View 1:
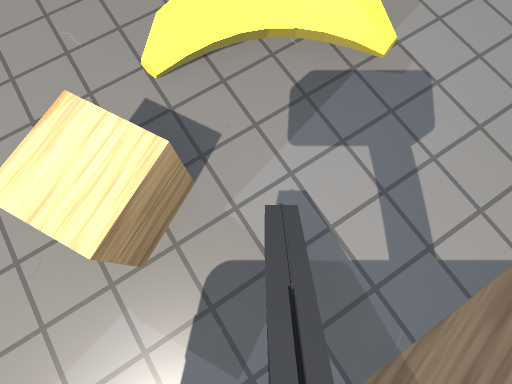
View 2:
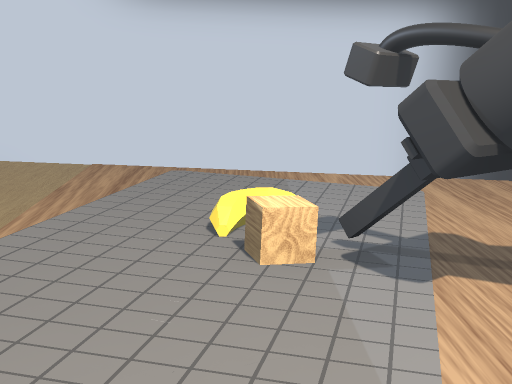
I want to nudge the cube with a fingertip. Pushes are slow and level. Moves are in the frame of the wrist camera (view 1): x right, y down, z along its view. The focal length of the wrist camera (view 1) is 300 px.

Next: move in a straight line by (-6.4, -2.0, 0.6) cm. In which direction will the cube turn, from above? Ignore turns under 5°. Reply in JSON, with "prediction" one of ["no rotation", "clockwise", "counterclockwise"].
{"prediction": "counterclockwise"}
